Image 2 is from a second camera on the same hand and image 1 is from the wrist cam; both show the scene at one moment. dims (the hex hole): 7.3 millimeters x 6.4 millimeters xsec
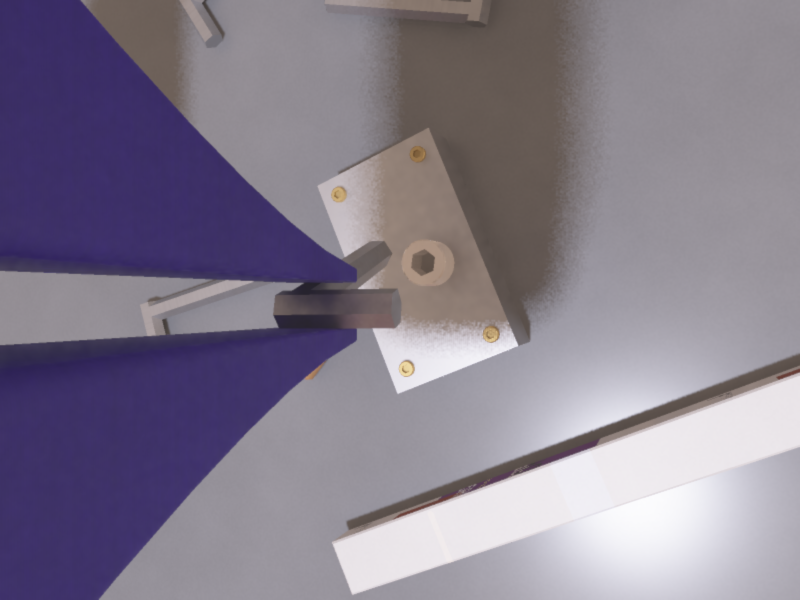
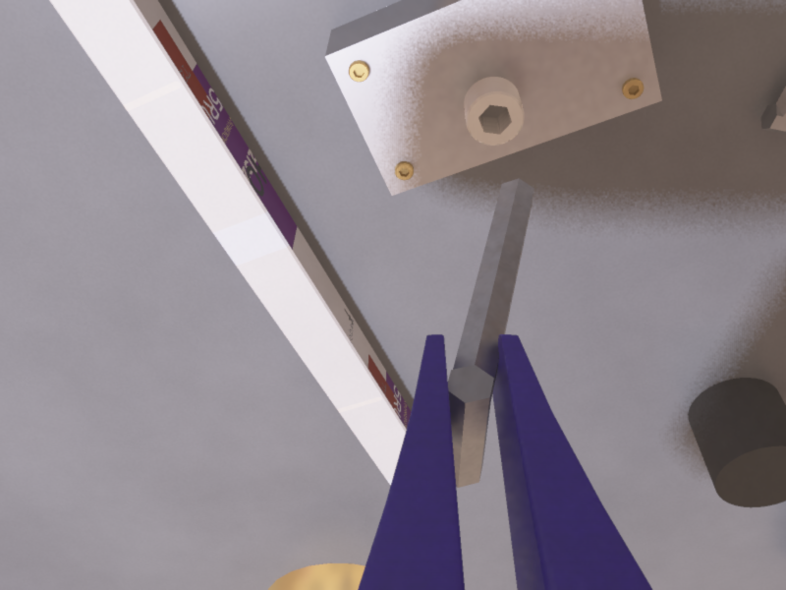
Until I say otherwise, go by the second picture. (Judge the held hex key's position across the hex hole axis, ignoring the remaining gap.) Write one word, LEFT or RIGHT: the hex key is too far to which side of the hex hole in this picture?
RIGHT
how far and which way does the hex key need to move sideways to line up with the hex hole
1.2 mm left
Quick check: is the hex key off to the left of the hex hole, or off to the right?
It's off to the right.
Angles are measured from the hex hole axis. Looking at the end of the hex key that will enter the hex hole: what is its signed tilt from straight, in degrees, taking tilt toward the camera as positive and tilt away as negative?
2°
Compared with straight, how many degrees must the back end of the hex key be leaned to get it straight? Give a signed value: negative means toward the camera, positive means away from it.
-2°
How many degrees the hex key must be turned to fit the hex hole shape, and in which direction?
23° counterclockwise
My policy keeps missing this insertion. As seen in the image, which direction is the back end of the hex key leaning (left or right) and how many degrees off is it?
Left, 15 degrees
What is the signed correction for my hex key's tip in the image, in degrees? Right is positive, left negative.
-15°
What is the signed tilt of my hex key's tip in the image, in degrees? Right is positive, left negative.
15°
